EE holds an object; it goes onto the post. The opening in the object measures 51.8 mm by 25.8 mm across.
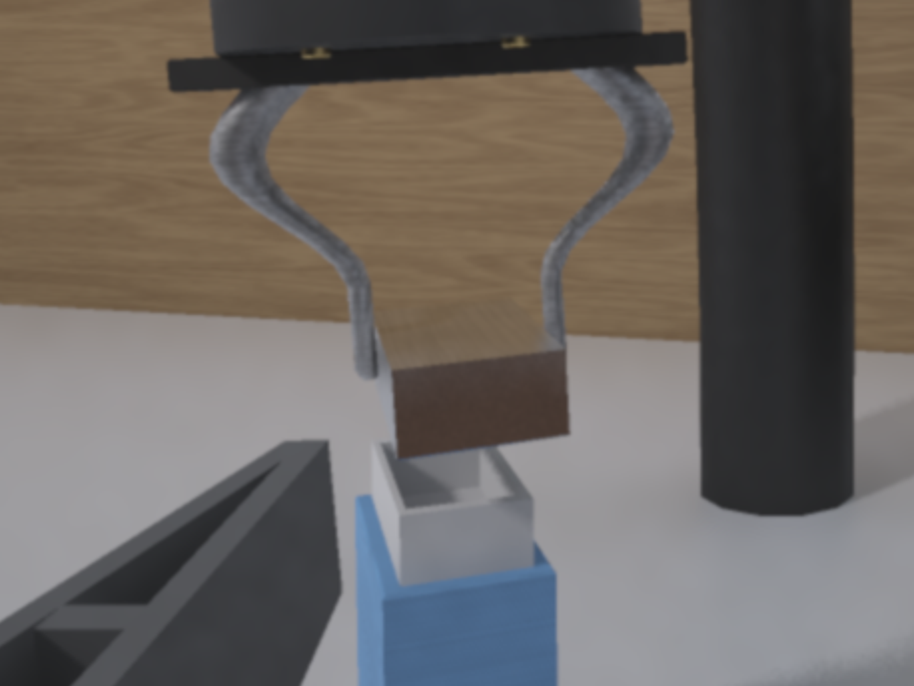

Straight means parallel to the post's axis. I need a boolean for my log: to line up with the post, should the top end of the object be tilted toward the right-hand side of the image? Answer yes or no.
yes
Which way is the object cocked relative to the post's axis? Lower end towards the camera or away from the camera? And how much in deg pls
1° away
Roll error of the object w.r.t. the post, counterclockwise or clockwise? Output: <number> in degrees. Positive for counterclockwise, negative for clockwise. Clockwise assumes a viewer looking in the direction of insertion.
-2
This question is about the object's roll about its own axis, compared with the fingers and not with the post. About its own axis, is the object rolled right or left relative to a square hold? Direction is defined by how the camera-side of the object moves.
right
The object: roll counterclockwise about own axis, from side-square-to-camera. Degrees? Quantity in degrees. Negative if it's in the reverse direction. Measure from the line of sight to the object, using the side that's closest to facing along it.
+7
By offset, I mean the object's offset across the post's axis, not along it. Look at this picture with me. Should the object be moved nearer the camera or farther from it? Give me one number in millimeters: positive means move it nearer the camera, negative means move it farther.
-14 mm
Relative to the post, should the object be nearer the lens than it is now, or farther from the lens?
Farther
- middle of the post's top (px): (446, 466)
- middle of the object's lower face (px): (463, 407)
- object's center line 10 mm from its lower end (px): (460, 356)
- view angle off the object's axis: 75°
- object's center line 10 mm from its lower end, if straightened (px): (463, 356)
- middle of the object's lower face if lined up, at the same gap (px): (445, 391)
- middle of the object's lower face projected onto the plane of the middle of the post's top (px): (464, 487)
